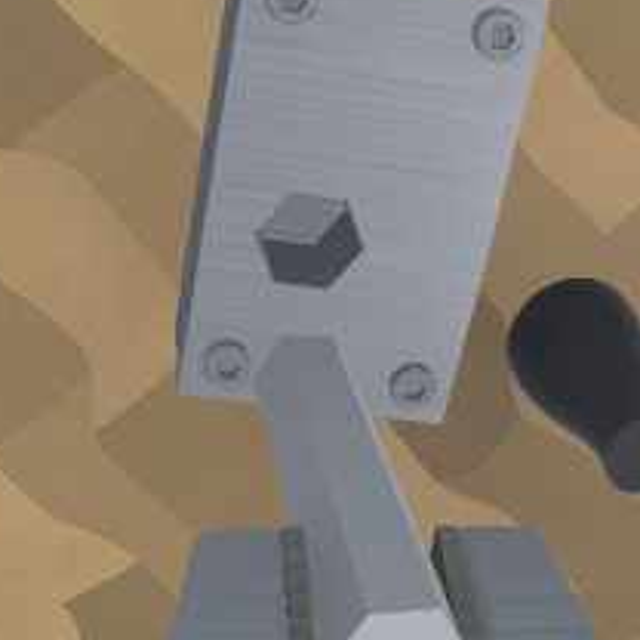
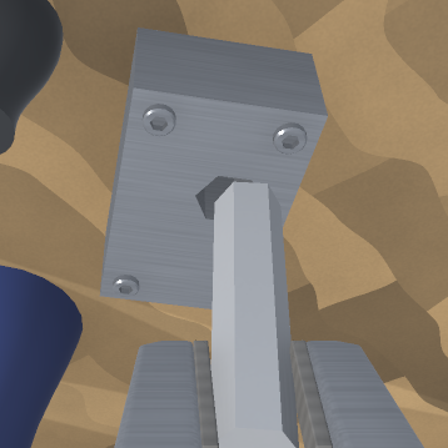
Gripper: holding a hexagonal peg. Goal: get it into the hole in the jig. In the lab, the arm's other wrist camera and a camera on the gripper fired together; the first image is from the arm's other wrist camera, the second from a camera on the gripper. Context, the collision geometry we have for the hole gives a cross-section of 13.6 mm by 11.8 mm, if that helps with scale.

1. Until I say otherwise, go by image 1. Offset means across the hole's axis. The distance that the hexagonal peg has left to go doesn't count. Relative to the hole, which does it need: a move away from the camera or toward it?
toward
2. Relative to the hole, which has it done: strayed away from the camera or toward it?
away
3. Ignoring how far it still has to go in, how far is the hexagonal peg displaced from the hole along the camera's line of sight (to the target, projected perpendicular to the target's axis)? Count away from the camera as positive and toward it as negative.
+10.1 mm
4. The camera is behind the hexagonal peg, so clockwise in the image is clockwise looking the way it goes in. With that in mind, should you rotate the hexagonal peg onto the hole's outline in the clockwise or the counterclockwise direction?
Rotate it in the clockwise direction.
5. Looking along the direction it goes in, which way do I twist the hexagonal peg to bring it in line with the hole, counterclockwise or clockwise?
Twist it 9° clockwise.
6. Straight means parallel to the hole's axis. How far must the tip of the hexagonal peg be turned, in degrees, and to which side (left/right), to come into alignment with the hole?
3 degrees, right
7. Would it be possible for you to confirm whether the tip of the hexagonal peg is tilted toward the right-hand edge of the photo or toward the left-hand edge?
It is tilted toward the left-hand edge.
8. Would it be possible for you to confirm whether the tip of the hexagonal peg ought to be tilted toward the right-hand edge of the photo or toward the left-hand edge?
It ought to be tilted toward the right-hand edge.
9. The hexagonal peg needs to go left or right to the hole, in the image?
Right
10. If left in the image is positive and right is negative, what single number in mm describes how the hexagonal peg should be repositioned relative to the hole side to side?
-4.7 mm
